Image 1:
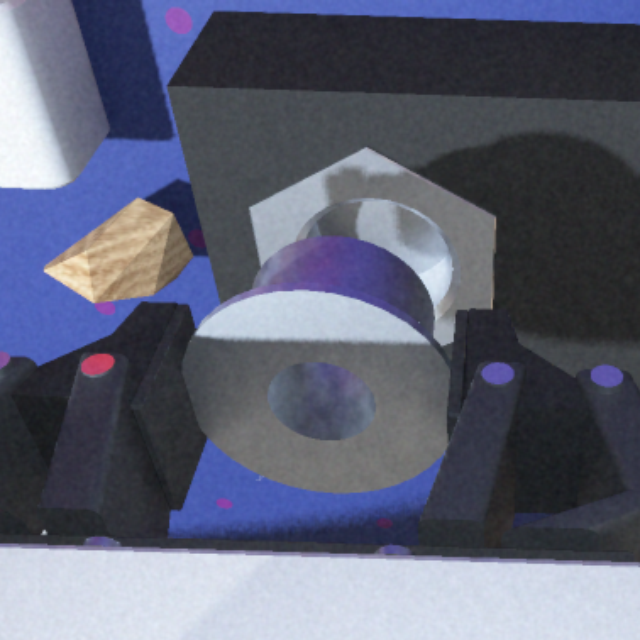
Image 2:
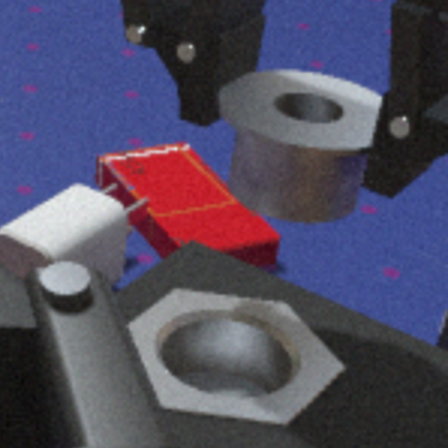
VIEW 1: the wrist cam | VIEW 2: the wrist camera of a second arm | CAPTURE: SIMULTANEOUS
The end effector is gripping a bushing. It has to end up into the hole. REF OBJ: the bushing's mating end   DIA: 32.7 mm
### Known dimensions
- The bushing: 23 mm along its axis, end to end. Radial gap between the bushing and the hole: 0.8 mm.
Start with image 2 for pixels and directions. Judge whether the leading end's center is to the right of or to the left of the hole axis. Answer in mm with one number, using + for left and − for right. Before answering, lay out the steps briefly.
Leading end at (292, 190), hole at (227, 351)
Gap along the axis ≈ 39.7 mm
Pushed straight in, it lands at (267, 318)
Its miss has a component of 33.9 px right
Scale that way ≈ 3.81 px/mm
Offset = 33.9 / 3.81 = 8.9 mm
=> -8.9
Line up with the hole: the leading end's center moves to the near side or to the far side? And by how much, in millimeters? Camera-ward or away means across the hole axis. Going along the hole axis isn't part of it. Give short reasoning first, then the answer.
Image 2: leading end at (292, 190), hole at (227, 351)
Image 1: leading end at (343, 314), hole at (376, 271)
Let g be the gap along the axis, d the offset away from image 2's camera, and s the offset to the right in image 2
s ≈ 8.9 mm
In image 2 it looks 42.8 mm out along the axis: 0.81 g + 0.58 d - 0.01 s = 42.8
In image 1 it looks 8.6 mm out along the axis: 0.61 g - 0.62 d - 0.49 s = 8.6
Solving: g = 39.8 mm, d = 18.3 mm
=> 18.3 mm to the near side
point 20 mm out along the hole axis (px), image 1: (365, 329)
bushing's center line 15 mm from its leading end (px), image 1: (329, 369)
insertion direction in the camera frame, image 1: [0.04, -0.71, 0.70]
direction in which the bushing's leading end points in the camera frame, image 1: [0.04, -0.69, 0.72]
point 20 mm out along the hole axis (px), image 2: (238, 287)
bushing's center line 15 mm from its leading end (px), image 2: (302, 137)
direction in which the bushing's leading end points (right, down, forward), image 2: [-0.08, 0.82, 0.56]
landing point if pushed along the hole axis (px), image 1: (371, 193)
